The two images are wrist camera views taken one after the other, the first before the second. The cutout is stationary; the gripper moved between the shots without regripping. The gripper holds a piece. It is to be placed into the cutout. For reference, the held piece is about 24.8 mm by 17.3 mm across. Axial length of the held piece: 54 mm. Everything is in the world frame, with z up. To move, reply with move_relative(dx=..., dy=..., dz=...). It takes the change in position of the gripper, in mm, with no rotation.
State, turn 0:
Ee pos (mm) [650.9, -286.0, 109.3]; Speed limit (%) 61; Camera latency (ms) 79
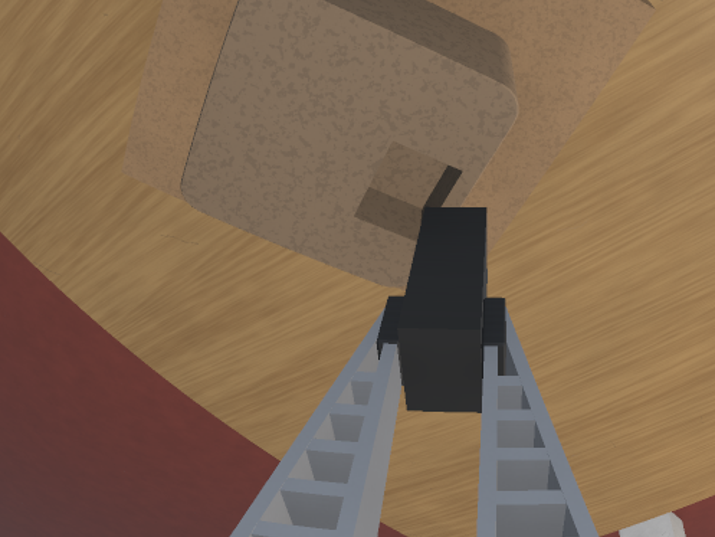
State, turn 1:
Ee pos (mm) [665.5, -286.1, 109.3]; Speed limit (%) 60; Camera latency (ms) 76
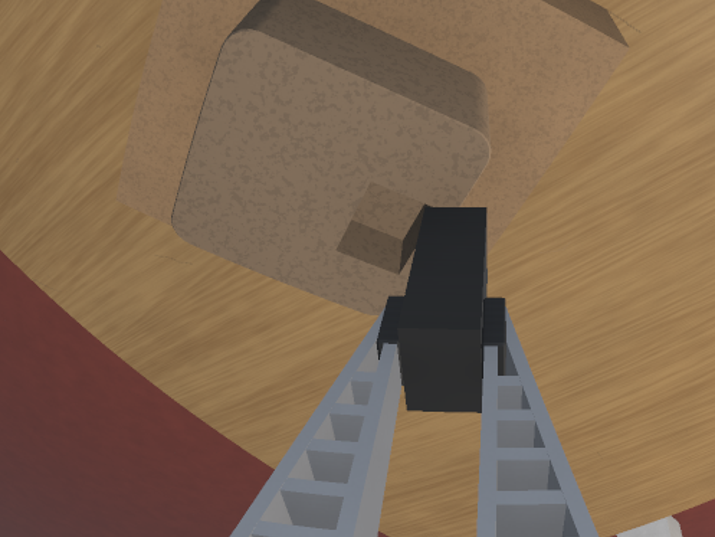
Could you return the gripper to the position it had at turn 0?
move_relative(dx=-14.6, dy=0.1, dz=0.0)
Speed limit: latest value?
60%
